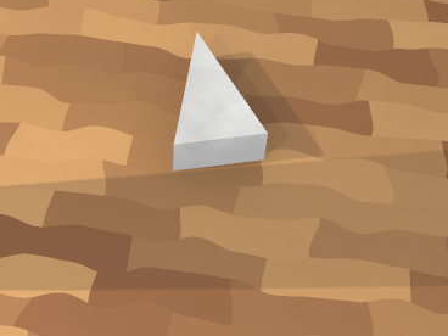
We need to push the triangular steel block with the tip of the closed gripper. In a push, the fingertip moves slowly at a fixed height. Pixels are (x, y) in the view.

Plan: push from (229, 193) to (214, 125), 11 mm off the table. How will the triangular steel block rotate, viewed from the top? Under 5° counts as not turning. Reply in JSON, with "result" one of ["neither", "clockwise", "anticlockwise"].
{"result": "neither"}
